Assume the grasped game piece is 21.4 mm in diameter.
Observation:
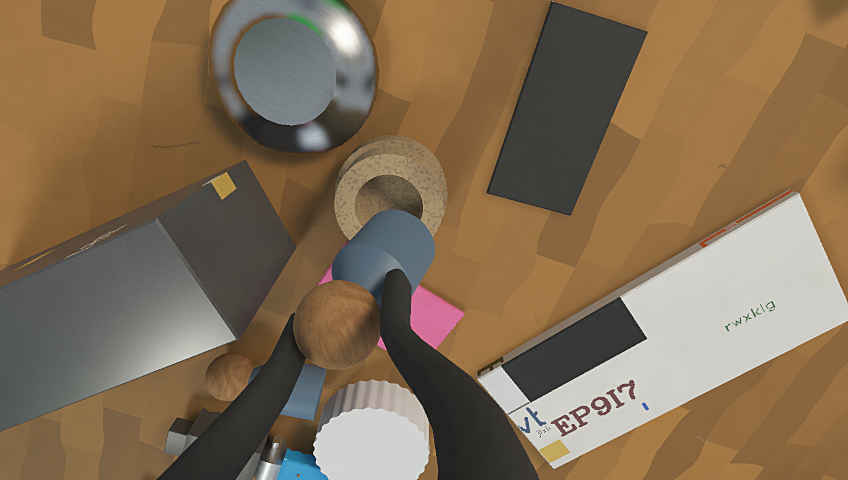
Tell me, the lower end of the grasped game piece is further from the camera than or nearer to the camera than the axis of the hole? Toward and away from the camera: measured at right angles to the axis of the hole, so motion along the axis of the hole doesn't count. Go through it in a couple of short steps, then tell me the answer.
Leading end at (399, 243), hole at (388, 208)
Gap along the axis ≈ 23.2 mm
Pushed straight in, it lands at (402, 215)
Its miss has a component of 5.3 px further from the camera
Scale that way ≈ 2.88 px/mm
Offset = 5.3 / 2.88 = 1.8 mm
Final answer: further
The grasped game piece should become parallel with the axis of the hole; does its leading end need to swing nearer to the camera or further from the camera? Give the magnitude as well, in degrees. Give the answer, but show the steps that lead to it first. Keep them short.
Leading end at (399, 243)
30 mm back along its center line: (352, 304)
If it were straight, that would be at (393, 295)
The difference has a component of 19.6 px further from the camera
At about 3.83 px/mm, that's 19.6 / 3.83 = 5.1 mm
Its back end leans asin(5.1 / 30) = 10° that way, so its leading end points nearer to the camera
Final answer: 10° further
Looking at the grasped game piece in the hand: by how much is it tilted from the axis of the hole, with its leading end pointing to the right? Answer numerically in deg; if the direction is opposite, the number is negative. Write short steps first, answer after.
Leading end at (399, 243)
30 mm back along its center line: (352, 304)
If it were straight, that would be at (393, 295)
The difference has a component of 39.1 px to the left
At about 4.41 px/mm, that's 39.1 / 4.41 = 8.9 mm
Its back end leans asin(8.9 / 30) = 17° that way, so its leading end points to the right
Final answer: 17
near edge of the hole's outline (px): (393, 175)
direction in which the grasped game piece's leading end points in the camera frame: [0.32, -0.47, 0.82]
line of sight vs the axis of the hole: 19°
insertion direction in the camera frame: [0.00, -0.38, 0.92]
